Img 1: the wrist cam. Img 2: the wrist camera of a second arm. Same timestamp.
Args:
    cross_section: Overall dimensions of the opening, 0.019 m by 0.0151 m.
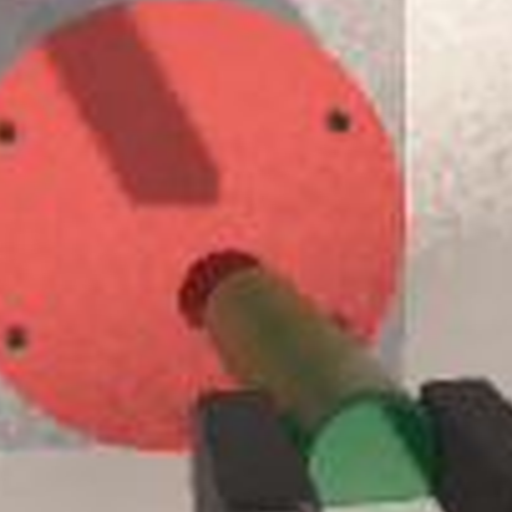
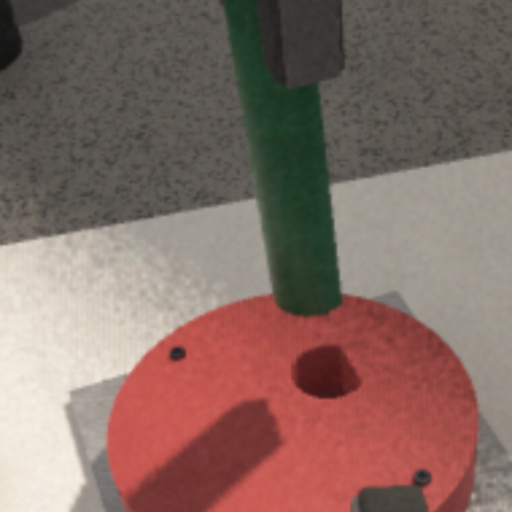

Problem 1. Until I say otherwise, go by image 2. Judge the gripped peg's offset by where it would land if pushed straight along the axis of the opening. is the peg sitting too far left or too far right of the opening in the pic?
too far left
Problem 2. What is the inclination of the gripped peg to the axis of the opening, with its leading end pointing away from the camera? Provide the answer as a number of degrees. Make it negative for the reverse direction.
-3
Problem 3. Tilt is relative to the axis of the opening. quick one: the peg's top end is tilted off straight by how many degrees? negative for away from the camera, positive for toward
-3°
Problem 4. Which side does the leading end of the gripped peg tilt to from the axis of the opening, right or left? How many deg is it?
2° right
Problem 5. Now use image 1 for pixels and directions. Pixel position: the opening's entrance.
[228, 297]
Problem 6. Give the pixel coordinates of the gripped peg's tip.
[254, 315]
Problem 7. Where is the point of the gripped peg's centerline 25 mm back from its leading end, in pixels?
[283, 351]
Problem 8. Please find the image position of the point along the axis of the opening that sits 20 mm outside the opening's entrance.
[239, 322]
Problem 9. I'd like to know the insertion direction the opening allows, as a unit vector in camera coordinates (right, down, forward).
[-0.03, -0.22, 0.97]
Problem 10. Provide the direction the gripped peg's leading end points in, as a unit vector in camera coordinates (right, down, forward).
[-0.08, -0.21, 0.97]
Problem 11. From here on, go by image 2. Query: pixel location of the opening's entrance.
[329, 370]
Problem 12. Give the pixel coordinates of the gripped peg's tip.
[311, 296]
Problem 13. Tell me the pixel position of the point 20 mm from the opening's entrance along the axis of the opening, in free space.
[324, 311]
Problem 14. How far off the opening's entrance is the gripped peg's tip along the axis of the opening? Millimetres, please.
24 mm
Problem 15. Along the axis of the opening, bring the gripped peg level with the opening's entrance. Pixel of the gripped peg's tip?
[318, 366]
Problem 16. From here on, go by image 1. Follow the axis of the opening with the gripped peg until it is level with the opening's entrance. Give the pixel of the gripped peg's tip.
[240, 286]
